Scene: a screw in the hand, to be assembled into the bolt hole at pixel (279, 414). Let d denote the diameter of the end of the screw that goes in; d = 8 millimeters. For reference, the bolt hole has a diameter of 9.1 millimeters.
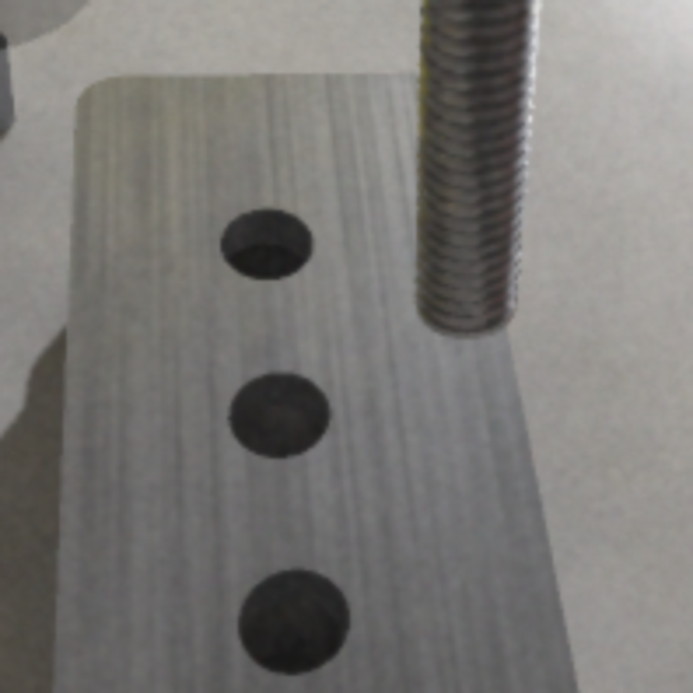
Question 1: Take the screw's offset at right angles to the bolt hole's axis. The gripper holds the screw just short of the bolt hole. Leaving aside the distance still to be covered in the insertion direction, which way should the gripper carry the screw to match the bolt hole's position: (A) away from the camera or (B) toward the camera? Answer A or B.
A
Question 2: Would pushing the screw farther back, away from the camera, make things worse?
No
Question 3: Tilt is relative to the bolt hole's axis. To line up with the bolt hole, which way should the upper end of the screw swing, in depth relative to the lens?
Toward the lens
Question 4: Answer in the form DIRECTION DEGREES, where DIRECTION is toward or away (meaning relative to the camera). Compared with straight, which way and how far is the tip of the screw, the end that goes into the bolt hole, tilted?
toward 8
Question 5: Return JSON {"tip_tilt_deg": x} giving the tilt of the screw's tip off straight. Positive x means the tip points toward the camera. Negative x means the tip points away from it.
{"tip_tilt_deg": 8}
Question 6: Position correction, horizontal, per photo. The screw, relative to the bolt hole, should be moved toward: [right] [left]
Left
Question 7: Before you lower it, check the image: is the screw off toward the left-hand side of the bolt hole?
No
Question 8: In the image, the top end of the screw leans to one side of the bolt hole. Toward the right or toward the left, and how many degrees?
Toward the left, 6°
